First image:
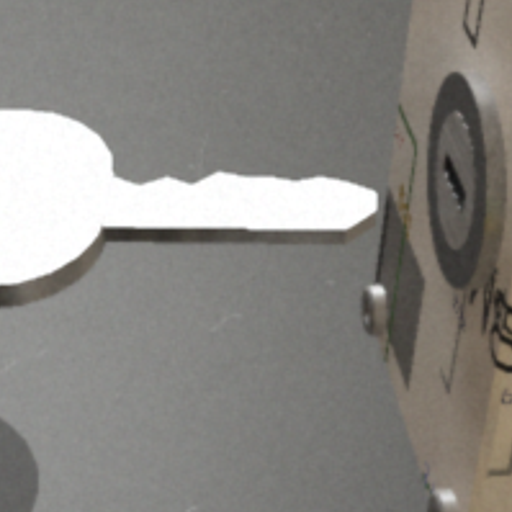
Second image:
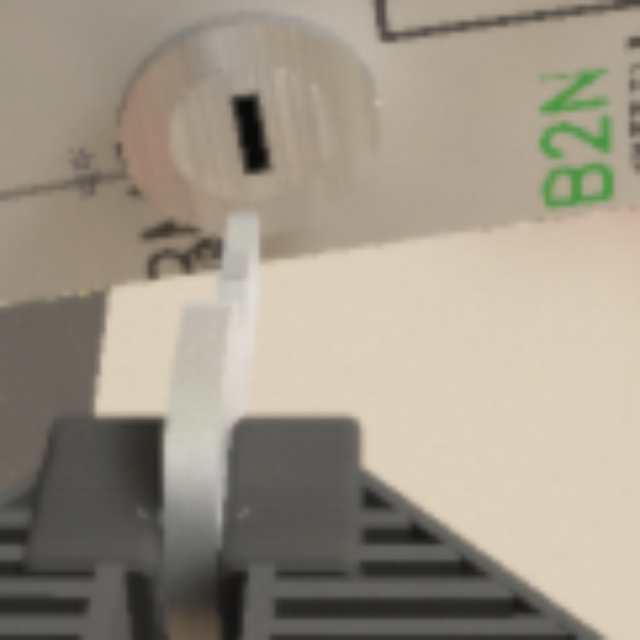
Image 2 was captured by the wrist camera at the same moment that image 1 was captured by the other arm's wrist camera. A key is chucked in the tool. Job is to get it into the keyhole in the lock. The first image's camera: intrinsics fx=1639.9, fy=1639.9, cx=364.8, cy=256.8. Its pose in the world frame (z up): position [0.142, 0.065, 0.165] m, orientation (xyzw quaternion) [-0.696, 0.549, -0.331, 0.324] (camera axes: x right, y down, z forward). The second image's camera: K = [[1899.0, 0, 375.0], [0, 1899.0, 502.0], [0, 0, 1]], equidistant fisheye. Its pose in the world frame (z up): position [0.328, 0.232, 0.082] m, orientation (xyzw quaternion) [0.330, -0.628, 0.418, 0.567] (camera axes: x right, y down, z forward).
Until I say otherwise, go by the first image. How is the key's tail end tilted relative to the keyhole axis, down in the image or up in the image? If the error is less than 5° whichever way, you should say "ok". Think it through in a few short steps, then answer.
Tip at [375, 209]
30 mm back along its center line: [80, 206]
If it were straight, that would be at [77, 216]
The difference has a component of 9.8 px up in the image
At about 10.01 px/mm, that's 9.8 / 10.01 = 1.0 mm
Its tail end leans asin(1.0 / 30) = 2° that way, so its tip points down in the image
So: ok
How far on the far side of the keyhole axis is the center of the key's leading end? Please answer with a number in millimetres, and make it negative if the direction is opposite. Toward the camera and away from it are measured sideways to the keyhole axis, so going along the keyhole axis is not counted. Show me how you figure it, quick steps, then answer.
The first image: tip at [375, 209], keyhole at [454, 181]
The second image: tip at [246, 226], keyhole at [251, 134]
Let g be the gap along the axis, d the offset away from the first image's camera, and s the offset downward in the first image
s ≈ 2.8 mm
In the first image it looks 8.2 mm out along the axis: 0.96 g + 0.27 d = 8.2
In the second image it looks 7.7 mm out along the axis: 0.59 g - 0.64 d + 0.5 s = 7.7
Solving: g = 9.0 mm, d = -1.6 mm
So: -1.6
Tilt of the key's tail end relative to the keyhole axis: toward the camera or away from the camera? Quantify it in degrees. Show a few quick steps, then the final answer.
If it were straight, the key would be seen about 77° from end-on
It's seen about 89° from end-on
Its tail end leans 89 - 77 = 12° away from the camera, so its tip points toward the camera
So: 12° away
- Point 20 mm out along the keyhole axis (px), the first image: [265, 184]
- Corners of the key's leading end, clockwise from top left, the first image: [375, 193], [375, 209], [375, 225], [375, 209]
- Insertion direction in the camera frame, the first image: [0.98, -0.03, 0.22]
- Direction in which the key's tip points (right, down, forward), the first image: [1.00, 0.01, 0.02]
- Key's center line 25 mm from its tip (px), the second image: [226, 392]
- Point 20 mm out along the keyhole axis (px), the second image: [266, 283]
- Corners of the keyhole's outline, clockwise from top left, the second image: [229, 96], [258, 92], [272, 171], [244, 175]
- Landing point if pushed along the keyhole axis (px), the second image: [240, 163]
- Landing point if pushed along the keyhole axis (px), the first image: [459, 207]
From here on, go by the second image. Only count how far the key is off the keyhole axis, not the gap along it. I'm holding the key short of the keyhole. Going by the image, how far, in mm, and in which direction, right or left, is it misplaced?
1.2 mm, left
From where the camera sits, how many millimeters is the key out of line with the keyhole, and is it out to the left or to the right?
1.2 mm, to the left
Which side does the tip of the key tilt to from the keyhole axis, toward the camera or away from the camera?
Away
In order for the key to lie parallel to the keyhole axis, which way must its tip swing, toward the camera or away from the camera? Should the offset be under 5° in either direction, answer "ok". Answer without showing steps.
Toward
